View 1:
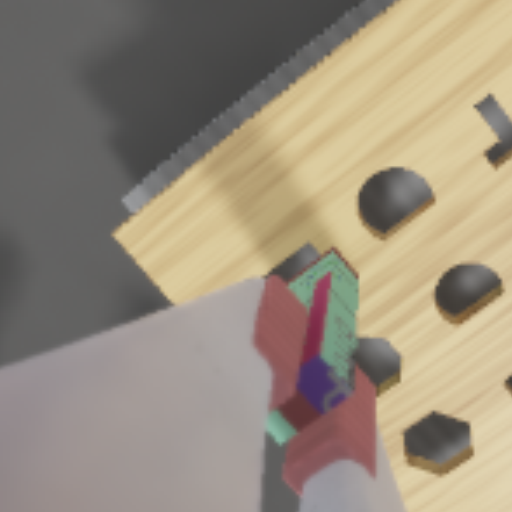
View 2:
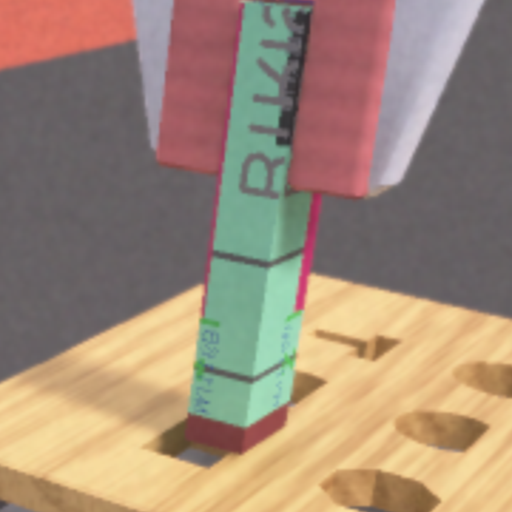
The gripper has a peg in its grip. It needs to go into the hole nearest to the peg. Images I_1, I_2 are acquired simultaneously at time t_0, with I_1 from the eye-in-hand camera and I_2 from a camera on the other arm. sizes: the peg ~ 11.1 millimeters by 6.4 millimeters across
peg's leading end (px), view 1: (319, 281)
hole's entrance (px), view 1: (294, 282)
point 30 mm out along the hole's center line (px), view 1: (273, 364)
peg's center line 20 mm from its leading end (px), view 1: (311, 327)
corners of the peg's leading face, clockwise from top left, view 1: (280, 286), (333, 245), (359, 275), (305, 315)
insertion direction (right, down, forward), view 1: [0.03, -0.26, 0.97]
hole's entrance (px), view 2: (201, 439)
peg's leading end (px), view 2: (235, 432)
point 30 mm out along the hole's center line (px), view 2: (242, 148)
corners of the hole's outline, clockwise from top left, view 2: (139, 447), (194, 412), (261, 432), (208, 468)
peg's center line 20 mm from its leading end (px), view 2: (262, 243)
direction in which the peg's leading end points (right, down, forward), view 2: [-0.06, 0.91, 0.41]
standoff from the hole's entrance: 0.4 mm
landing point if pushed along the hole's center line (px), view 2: (235, 436)
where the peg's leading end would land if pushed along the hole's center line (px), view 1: (319, 280)
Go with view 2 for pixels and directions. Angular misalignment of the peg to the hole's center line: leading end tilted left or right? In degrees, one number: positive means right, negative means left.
0
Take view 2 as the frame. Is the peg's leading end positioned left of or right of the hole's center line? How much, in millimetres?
3.4 mm right
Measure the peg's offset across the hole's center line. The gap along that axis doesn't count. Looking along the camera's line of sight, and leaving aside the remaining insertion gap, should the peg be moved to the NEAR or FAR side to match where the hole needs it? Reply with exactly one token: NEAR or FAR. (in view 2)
NEAR
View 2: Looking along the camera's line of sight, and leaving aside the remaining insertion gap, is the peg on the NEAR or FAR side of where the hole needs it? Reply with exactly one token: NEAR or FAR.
FAR
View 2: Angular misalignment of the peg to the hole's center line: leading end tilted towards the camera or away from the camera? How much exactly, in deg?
2 deg towards
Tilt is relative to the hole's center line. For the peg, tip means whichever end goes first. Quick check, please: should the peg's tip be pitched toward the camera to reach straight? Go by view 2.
No
